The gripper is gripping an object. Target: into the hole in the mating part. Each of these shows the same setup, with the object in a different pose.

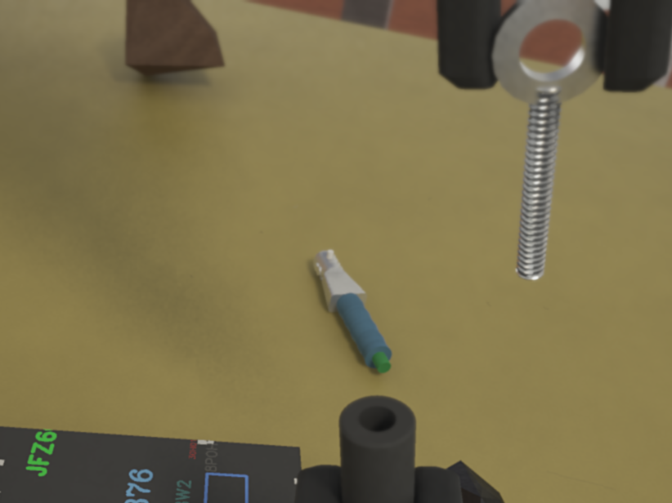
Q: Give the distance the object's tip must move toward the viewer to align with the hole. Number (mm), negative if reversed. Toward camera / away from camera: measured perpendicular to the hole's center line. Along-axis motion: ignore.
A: +25
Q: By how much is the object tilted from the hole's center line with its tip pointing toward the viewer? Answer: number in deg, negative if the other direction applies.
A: -5.8
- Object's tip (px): [529, 272]
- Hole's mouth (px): [377, 418]

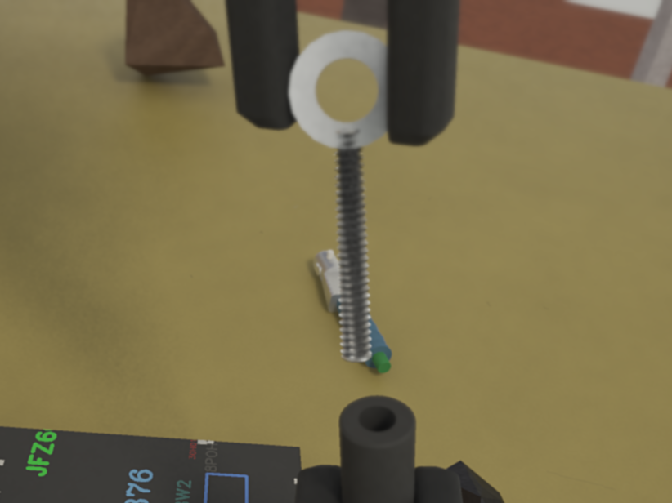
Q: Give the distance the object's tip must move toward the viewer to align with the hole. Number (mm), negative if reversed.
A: +5
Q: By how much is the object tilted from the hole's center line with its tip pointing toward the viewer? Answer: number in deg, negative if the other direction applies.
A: +20.6
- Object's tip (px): [356, 358]
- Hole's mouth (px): [377, 418]

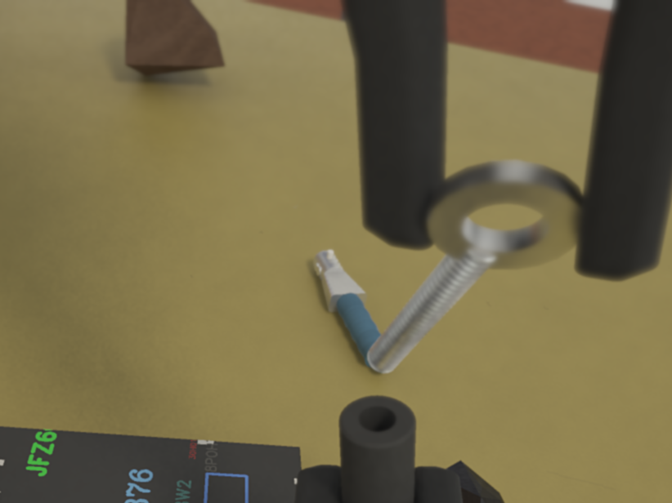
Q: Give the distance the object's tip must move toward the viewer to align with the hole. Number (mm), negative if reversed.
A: +3
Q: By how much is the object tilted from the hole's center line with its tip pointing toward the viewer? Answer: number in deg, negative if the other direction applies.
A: -27.8
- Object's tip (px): [381, 359]
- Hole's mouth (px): [377, 418]

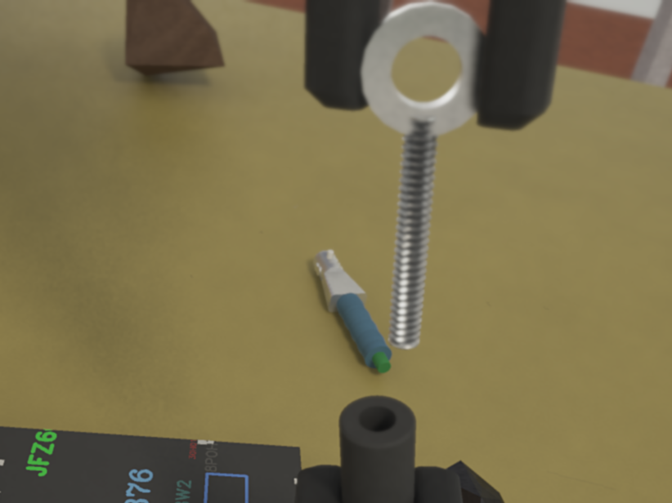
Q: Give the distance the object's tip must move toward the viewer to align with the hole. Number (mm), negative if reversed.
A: +4
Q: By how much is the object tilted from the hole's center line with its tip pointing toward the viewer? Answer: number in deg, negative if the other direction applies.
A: +6.7
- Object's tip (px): [403, 342]
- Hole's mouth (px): [377, 418]

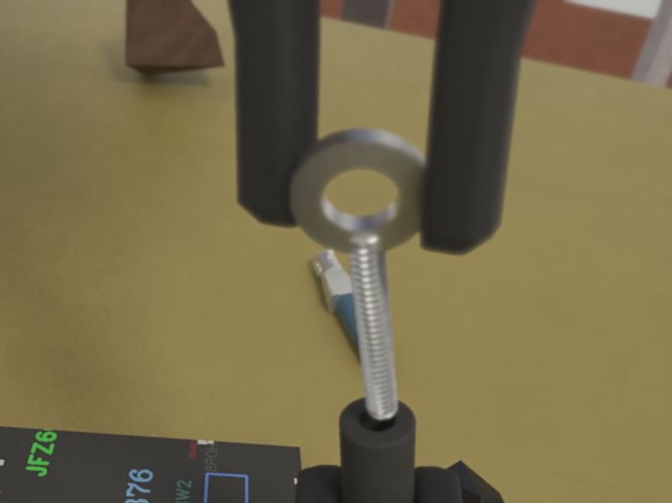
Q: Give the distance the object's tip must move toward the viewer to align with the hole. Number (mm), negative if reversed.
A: -1
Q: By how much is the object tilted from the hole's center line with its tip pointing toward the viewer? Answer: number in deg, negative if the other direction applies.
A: -10.5
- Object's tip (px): [382, 407]
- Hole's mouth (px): [377, 418]

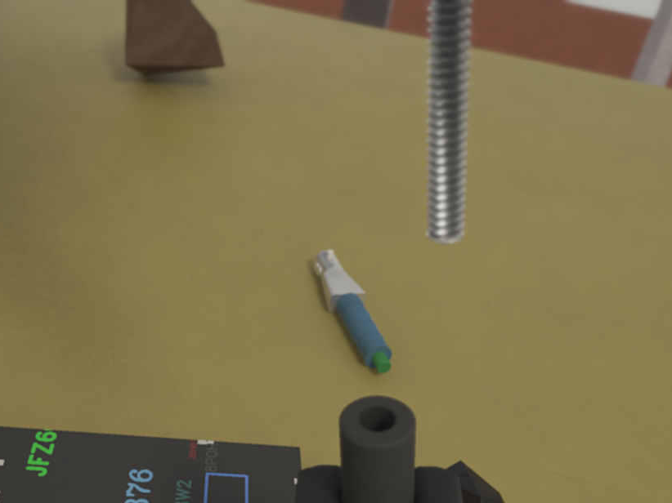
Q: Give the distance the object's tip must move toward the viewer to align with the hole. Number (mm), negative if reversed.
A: -2
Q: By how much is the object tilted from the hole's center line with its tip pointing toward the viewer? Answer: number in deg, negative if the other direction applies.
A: +3.3
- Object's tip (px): [445, 236]
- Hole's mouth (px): [377, 418]

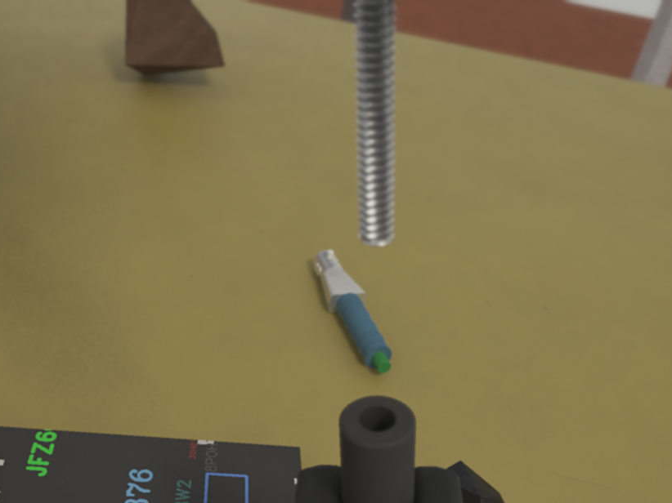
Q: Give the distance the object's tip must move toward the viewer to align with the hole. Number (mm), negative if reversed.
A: 0
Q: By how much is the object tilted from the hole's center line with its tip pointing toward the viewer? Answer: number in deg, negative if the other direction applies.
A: 0.0
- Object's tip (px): [376, 239]
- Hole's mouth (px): [377, 418]

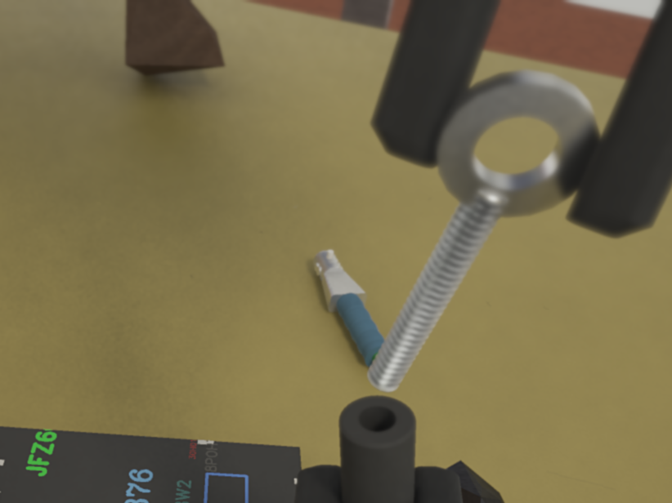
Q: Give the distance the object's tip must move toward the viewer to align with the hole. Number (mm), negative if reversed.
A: -5
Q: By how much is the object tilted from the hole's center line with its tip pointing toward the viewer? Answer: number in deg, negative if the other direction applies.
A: -9.9
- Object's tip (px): [382, 379]
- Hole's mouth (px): [377, 418]
